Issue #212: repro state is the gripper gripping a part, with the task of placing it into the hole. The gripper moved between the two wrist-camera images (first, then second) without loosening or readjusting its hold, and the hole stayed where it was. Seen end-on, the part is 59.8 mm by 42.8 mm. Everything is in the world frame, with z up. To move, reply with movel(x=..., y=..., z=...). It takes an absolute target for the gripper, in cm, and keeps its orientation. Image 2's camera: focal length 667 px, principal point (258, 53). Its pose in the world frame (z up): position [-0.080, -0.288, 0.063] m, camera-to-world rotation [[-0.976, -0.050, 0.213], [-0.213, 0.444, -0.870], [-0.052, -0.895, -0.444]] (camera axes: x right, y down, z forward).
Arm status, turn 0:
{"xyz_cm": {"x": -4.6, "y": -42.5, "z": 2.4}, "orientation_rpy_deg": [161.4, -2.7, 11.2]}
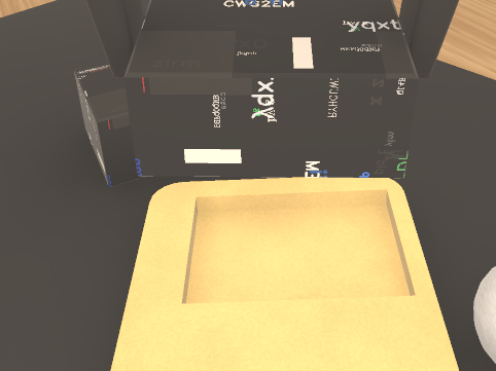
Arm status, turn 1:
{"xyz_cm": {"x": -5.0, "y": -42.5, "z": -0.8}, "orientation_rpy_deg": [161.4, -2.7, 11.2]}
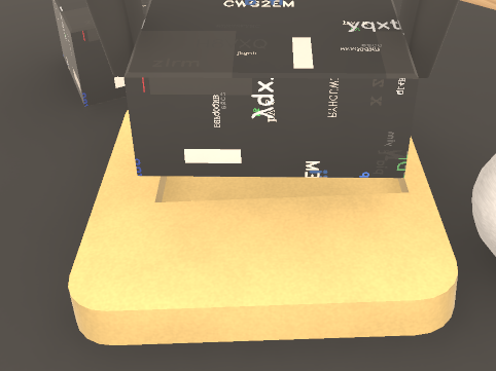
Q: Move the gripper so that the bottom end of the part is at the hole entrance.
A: movel(x=-5.0, y=-43.2, z=-2.0)

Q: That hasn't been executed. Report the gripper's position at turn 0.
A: {"x": -4.6, "y": -42.5, "z": 2.4}

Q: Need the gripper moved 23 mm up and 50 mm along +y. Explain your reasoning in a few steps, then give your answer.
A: Now at {"x": -5.0, "y": -42.5, "z": -0.8}
Move by {"x": 0.0, "y": 5.0, "z": 2.3}
x: -5.0 + 0.0 = -5.0
y: -42.5 + 5.0 = -37.5
z: -0.8 + 2.3 = 1.5
Final answer: movel(x=-5.0, y=-37.5, z=1.5)
